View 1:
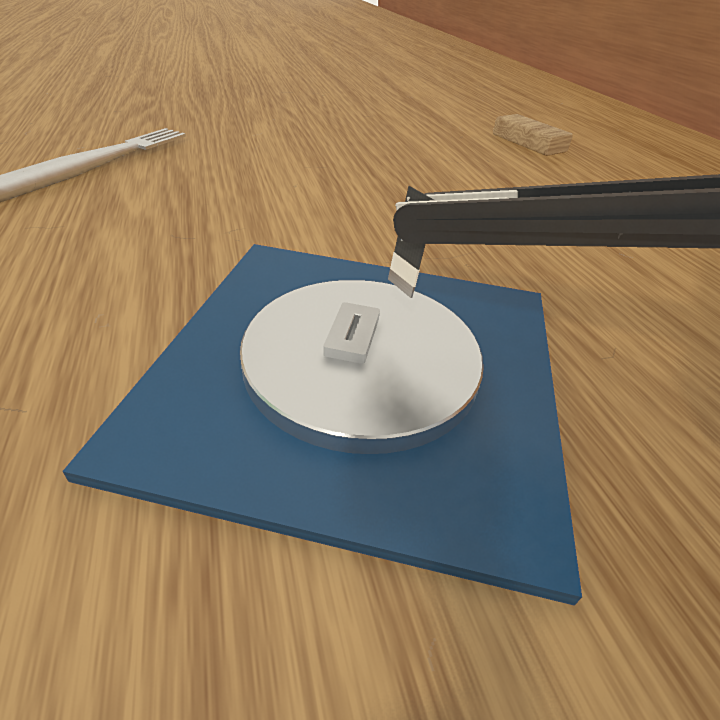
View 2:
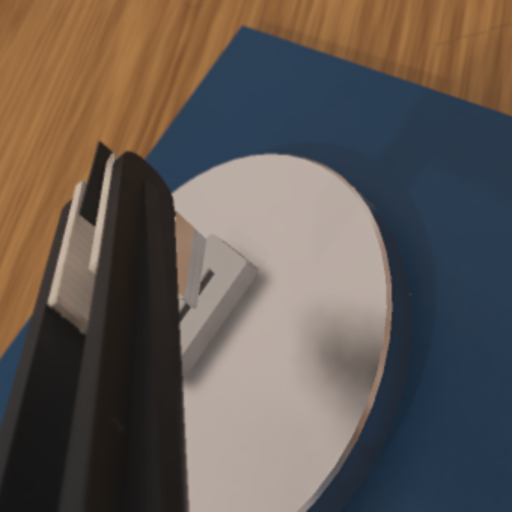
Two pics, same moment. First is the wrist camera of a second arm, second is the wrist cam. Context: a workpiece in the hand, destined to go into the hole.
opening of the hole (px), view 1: (353, 326)
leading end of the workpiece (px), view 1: (399, 288)
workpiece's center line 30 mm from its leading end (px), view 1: (420, 199)
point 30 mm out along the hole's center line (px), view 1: (359, 248)
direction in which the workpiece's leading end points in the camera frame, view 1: [-0.16, 0.81, 0.57]
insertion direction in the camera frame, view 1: [-0.07, 0.75, 0.66]
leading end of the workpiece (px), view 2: (200, 273)
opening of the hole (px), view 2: (189, 301)
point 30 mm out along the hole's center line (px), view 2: (81, 237)
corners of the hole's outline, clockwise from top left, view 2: (208, 268), (213, 273), (170, 335), (165, 330)
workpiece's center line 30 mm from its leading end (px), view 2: (97, 182)
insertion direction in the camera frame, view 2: [0.64, 0.53, 0.56]
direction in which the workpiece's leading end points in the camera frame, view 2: [0.53, 0.60, 0.60]
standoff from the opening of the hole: 13.8 mm
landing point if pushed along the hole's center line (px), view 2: (247, 302)
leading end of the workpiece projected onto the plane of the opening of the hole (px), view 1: (394, 321)

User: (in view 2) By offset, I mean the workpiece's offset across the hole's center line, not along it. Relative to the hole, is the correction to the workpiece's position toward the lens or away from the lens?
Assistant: Away from the lens

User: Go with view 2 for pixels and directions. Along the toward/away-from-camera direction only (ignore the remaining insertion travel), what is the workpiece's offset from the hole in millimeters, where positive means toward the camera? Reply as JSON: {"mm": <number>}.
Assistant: {"mm": 14.4}

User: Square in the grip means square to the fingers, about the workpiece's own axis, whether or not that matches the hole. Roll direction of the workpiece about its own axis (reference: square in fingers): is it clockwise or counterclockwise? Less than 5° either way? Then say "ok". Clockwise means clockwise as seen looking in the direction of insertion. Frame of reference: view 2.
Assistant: clockwise

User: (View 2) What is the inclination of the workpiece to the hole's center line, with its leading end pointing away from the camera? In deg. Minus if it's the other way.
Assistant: 5

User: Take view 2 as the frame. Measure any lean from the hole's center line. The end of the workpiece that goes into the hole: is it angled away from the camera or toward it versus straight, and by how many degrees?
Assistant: Away from the camera, 5°

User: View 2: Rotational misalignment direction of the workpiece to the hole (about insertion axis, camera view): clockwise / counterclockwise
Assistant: counterclockwise

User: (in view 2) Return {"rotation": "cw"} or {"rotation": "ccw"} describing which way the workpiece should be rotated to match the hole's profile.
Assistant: {"rotation": "cw"}

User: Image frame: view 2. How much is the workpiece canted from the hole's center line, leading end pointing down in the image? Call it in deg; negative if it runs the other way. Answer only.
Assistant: 6

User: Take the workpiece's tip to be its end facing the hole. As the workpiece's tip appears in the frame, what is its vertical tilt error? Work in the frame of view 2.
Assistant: Tip tilted down

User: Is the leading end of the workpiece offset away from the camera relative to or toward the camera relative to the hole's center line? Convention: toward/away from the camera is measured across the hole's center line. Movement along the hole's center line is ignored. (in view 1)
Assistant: away

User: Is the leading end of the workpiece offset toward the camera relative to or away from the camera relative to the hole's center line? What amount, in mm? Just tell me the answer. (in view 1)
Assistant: away, 5.8 mm
